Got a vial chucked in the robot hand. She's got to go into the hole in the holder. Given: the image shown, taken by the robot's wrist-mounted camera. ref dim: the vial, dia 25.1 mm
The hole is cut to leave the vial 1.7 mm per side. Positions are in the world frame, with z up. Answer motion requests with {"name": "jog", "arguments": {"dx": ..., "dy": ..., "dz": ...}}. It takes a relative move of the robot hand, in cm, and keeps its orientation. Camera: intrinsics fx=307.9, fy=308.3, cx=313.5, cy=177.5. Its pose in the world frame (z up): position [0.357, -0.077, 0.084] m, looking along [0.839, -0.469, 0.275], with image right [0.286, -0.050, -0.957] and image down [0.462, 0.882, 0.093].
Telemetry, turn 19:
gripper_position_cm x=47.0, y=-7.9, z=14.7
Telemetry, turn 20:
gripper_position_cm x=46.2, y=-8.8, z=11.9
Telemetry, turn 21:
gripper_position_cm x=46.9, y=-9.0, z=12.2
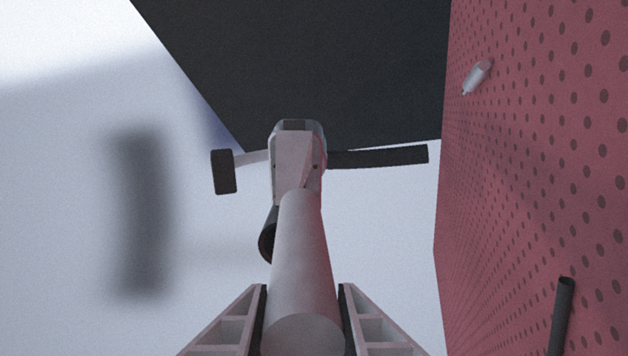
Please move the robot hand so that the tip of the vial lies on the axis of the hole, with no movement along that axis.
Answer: {"name": "jog", "arguments": {"dx": 1.8, "dy": 2.2, "dz": 1.6}}
